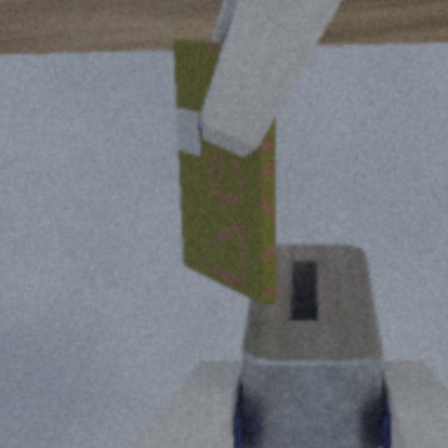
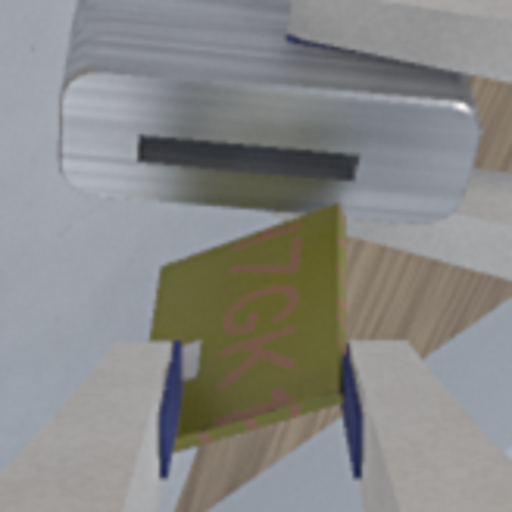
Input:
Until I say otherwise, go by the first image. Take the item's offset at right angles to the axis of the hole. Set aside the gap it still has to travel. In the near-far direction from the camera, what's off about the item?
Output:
It's too near the camera.
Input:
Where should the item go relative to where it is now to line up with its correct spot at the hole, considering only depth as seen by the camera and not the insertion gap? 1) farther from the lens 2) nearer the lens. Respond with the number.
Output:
1
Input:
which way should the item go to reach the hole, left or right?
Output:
right
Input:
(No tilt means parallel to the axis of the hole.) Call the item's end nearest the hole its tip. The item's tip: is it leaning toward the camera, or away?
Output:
toward
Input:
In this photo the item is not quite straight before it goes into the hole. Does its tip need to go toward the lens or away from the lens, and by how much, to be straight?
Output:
Away from the lens, 4°
